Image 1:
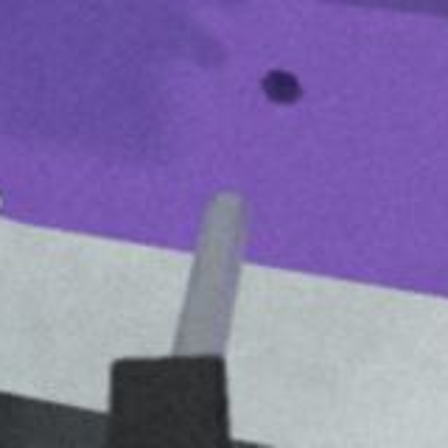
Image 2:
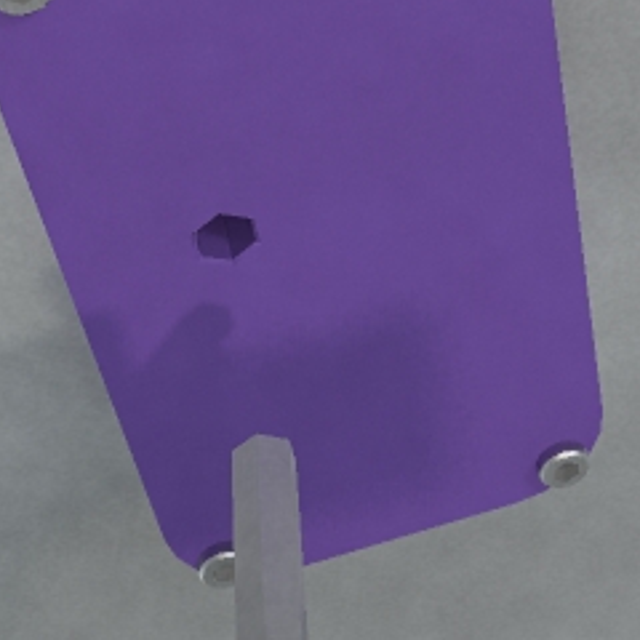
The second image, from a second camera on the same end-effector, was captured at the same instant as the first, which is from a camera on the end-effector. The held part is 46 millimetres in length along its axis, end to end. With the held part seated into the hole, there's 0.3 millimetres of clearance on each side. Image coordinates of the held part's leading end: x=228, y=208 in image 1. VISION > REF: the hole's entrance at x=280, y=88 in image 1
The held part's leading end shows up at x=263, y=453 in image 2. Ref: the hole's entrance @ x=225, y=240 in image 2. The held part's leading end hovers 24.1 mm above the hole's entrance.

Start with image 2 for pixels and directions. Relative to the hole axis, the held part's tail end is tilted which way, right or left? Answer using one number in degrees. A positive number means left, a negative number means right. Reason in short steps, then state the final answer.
Leading end at x=263, y=453
10 mm back along its center line: x=268, y=549
If it were straight, that would be at x=283, y=552
The difference has a component of 14.7 px left
At about 12.49 px/mm, that's 14.7 / 12.49 = 1.2 mm
Its tail end leans asin(1.2 / 10) = 7° that way, so its leading end points right
Final answer: 7
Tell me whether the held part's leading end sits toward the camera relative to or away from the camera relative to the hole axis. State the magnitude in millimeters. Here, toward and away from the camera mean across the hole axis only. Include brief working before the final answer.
Image 2: leading end at x=263, y=453, hole at x=225, y=240
Image 1: leading end at x=228, y=208, hole at x=280, y=88
Let g be the gap along the axis, d the offset away from image 2's camera, and s the offset to the right in image 2
s ≈ -0.5 mm
In image 2 it looks 18.3 mm out along the axis: 0.7 g + 0.72 d = 18.3
In image 1 it looks -2.2 mm across the axis (right is positive): -0.99 d + 0.12 s = -2.2
Solving: g = 23.9 mm, d = 2.2 mm
Final answer: away, 2.2 mm
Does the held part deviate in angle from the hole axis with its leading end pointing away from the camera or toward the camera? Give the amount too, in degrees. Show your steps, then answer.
Leading end at x=263, y=453
10 mm back along its center line: x=268, y=549
If it were straight, that would be at x=283, y=552
The difference has a component of 5.2 px toward the camera
At about 7.71 px/mm, that's 5.2 / 7.71 = 0.7 mm
Its tail end leans asin(0.7 / 10) = 4° that way, so its leading end points away from the camera
Final answer: away, 4°
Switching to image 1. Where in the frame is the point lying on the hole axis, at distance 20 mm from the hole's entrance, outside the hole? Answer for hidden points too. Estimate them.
x=252, y=191
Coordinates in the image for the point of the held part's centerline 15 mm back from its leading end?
x=210, y=297
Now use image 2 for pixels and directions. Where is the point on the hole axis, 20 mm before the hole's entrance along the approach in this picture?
x=258, y=398
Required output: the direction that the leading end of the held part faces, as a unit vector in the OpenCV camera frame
[-0.09, -0.49, 0.86]
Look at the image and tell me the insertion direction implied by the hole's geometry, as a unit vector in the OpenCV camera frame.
[-0.22, -0.53, 0.82]
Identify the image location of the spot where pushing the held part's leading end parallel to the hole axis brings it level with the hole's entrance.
x=223, y=257
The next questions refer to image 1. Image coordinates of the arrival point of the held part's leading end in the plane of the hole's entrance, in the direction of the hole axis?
x=265, y=82
